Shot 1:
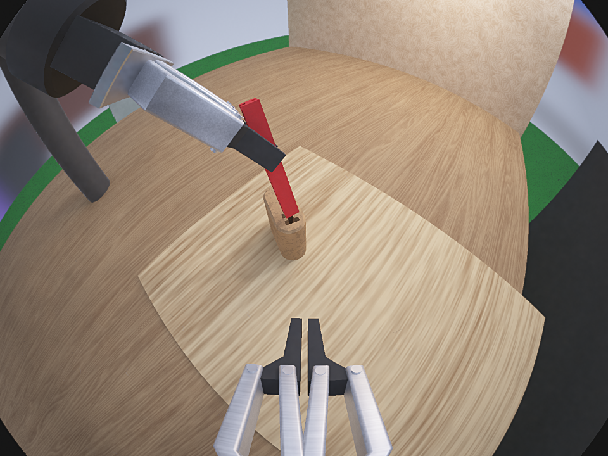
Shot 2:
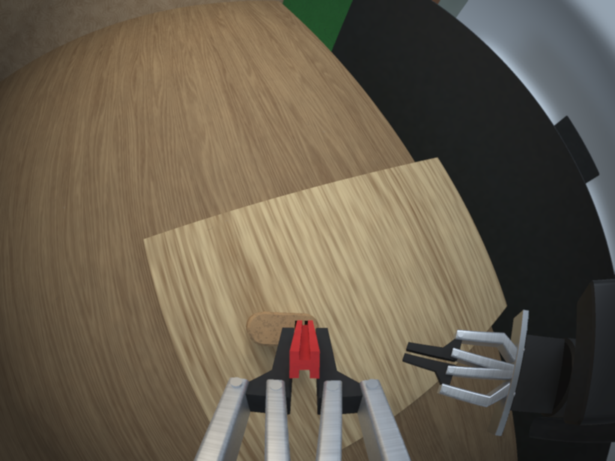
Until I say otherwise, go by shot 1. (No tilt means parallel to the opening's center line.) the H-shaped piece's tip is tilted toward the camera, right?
yes
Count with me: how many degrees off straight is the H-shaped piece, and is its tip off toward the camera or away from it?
12 degrees, toward the camera.
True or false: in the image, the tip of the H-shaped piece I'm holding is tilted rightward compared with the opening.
True
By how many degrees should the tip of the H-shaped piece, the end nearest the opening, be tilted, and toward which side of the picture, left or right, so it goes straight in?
12° to the left
